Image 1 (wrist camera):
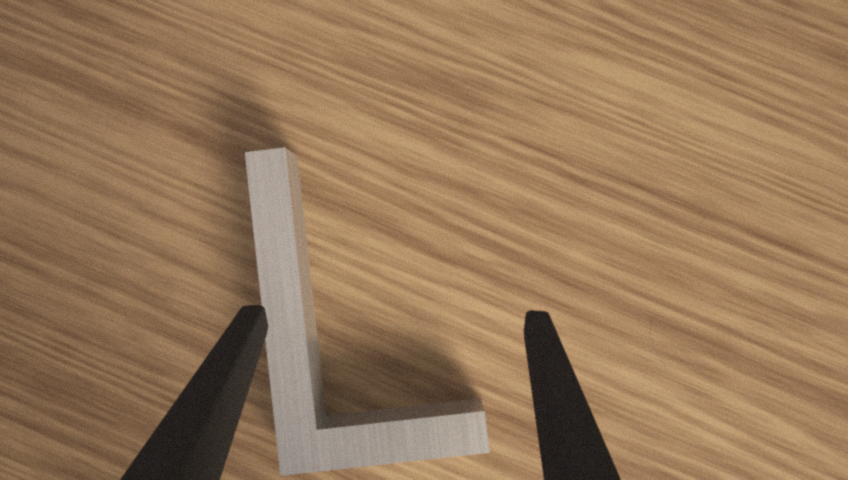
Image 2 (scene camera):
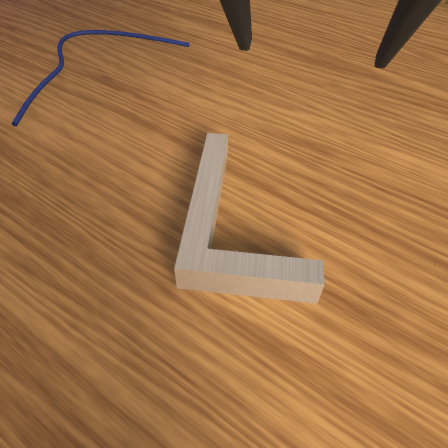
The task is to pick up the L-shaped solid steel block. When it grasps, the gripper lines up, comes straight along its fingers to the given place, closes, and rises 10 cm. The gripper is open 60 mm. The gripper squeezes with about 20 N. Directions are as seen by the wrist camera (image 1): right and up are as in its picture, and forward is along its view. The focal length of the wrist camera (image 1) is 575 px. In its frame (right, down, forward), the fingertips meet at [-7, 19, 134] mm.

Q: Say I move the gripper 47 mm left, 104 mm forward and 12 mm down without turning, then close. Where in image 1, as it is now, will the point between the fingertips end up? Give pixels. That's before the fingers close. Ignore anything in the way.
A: [293, 313]

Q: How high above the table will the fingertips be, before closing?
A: 16 mm

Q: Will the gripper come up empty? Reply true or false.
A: false
